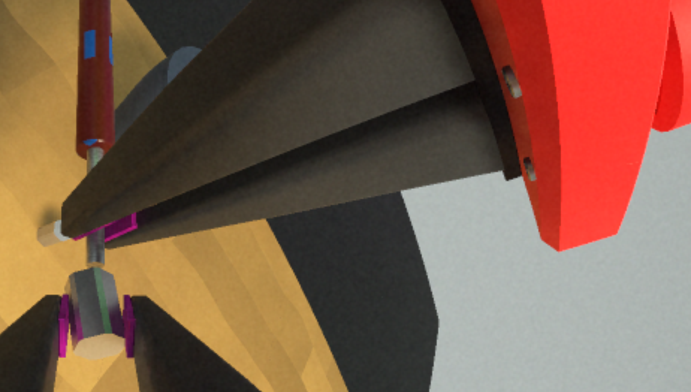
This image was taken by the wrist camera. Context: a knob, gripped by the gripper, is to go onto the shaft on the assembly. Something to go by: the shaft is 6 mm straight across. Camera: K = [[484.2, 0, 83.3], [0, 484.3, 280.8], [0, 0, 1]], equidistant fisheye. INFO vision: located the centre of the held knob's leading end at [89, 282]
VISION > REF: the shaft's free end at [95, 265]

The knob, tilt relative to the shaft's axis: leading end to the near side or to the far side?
Far side
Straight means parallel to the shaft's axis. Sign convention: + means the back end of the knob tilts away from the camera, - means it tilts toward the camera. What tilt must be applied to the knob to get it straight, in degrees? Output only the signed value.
+17
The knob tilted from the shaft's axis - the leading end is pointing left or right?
Left
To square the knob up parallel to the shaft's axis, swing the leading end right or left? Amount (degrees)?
8° right
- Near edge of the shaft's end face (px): [95, 262]
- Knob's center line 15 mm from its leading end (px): [96, 323]
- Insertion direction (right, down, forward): [0.01, -0.95, 0.31]
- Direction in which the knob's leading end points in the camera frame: [-0.13, -0.81, 0.57]
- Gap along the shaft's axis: 5.4 mm
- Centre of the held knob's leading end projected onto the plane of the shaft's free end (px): [89, 265]
